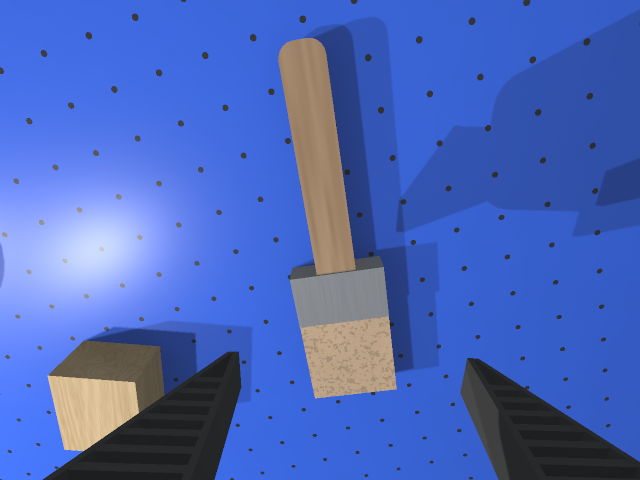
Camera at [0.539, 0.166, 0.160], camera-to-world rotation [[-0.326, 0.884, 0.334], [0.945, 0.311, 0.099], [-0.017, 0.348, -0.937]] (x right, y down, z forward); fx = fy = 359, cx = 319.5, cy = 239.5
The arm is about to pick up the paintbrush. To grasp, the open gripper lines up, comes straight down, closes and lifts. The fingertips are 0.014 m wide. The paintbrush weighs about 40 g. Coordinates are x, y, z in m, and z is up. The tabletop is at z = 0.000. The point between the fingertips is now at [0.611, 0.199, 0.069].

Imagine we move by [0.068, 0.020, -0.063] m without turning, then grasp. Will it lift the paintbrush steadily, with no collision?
No
